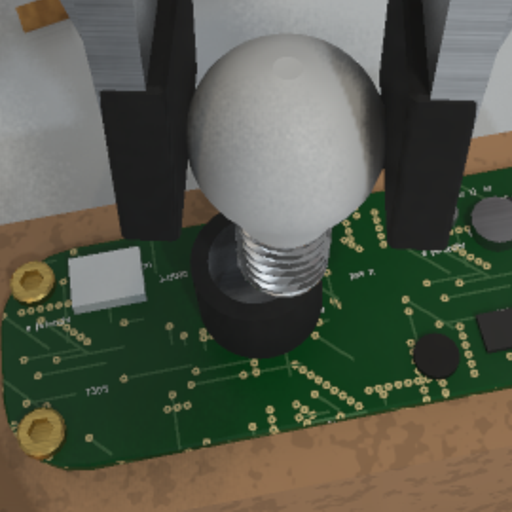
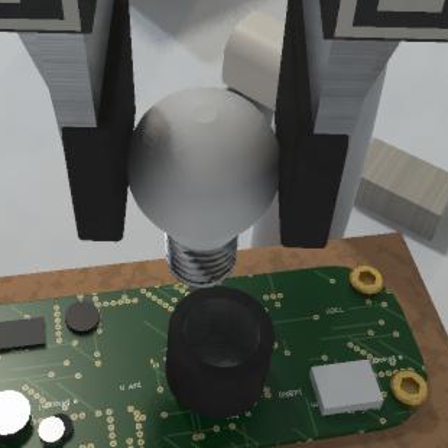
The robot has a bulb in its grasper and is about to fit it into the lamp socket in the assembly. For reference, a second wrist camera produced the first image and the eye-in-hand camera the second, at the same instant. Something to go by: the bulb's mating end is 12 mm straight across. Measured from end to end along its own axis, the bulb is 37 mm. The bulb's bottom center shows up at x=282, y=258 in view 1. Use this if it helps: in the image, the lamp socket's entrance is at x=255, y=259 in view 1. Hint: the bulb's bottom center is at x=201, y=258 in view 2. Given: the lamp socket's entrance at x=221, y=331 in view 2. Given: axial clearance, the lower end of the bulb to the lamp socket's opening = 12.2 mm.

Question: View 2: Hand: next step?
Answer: Swing the bulb's tail end 3 deg to the right and 5 deg further from the camera, pivoting on its bottom. Move the bulb 5.1 mm to the right and 5.5 mm nearer to the camera. Then push it straight in.

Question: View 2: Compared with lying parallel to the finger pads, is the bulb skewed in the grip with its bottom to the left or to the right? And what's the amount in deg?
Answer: 0 deg
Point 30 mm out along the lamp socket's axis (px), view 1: x=240, y=143
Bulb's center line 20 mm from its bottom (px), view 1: x=285, y=165
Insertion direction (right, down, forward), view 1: [0.07, 0.62, 0.78]
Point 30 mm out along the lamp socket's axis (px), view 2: x=238, y=222
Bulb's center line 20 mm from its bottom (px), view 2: x=202, y=187
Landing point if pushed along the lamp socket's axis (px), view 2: x=196, y=299
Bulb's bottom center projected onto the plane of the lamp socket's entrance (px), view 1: x=286, y=299
